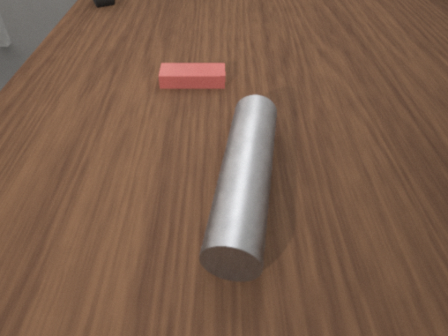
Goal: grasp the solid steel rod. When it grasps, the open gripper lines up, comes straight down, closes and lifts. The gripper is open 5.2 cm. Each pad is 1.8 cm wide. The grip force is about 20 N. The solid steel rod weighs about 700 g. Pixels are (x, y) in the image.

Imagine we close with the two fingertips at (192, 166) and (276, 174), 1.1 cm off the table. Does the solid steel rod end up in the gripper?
Yes
